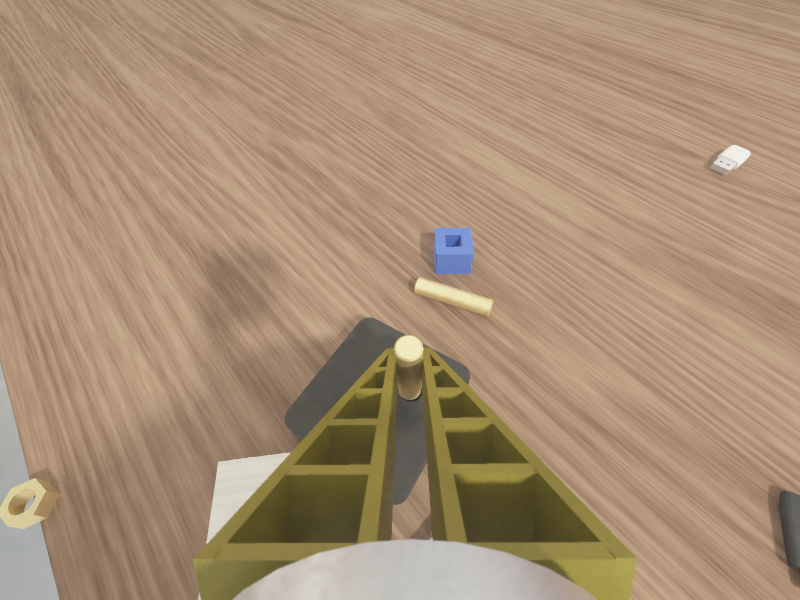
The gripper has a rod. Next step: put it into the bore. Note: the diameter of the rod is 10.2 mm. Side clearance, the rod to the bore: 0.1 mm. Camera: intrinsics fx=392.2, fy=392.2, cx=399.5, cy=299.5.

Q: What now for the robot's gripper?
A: Swing the rod's top 5 deg further from the camera, pivoting on its tip. Move the rod 0.0029 m further from the camera. Then slide it straight in.
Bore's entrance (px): x=410, y=390
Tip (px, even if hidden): x=409, y=389
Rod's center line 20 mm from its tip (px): x=409, y=373
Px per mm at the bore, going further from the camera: 2.0
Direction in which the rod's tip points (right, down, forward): [0.03, 0.52, 0.85]
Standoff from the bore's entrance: 0.0080 m
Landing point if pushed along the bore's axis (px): x=409, y=396
